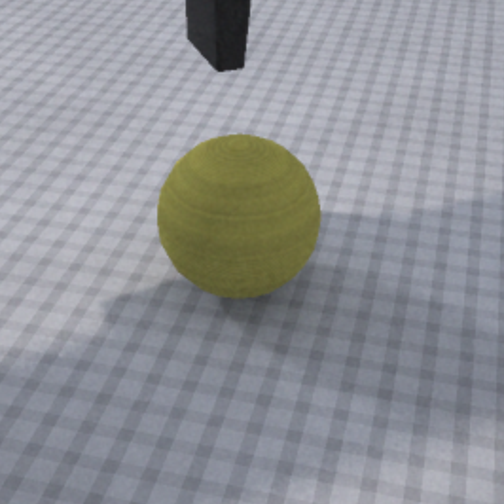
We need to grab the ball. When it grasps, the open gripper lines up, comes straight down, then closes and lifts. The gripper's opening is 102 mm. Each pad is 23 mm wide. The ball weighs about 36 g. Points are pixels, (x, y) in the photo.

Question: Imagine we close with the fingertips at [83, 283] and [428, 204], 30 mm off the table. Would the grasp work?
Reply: No.
